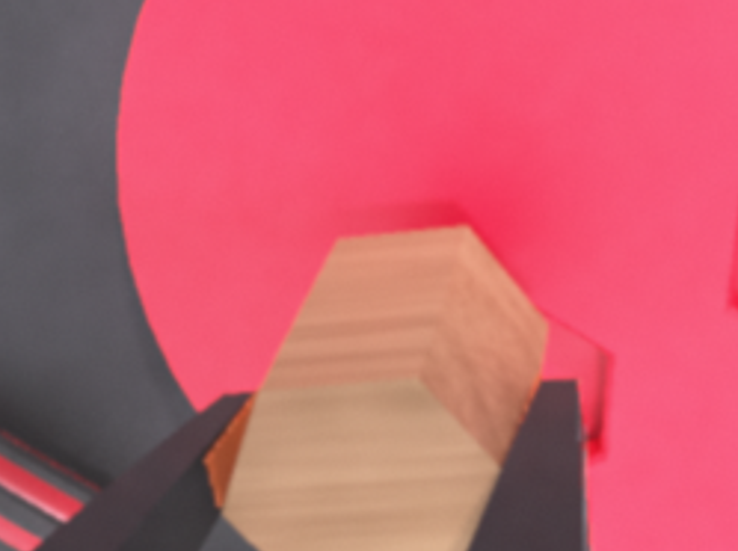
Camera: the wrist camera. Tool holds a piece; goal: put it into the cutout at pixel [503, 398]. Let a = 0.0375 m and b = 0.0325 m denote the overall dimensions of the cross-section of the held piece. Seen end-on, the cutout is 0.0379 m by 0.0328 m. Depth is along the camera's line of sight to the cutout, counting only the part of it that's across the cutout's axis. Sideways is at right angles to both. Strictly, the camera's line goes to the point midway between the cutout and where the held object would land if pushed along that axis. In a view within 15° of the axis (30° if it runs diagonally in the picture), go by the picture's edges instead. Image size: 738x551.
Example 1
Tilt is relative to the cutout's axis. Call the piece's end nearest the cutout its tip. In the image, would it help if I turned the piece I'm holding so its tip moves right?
Yes

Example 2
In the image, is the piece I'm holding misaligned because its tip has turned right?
No

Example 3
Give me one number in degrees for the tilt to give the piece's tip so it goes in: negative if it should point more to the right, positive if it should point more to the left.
-3°

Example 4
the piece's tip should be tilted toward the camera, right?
yes

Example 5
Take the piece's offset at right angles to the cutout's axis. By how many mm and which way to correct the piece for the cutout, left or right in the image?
15.0 mm right

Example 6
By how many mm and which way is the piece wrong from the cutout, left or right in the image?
15.0 mm left

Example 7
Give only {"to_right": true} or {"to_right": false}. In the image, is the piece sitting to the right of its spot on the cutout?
{"to_right": false}

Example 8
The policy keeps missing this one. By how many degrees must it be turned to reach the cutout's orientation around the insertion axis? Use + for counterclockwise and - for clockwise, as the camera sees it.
20°

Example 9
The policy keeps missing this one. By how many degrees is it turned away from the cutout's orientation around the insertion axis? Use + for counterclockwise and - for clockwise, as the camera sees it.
-20°

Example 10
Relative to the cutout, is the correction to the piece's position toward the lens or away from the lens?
Away from the lens

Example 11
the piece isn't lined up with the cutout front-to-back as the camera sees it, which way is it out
forward, toward the camera
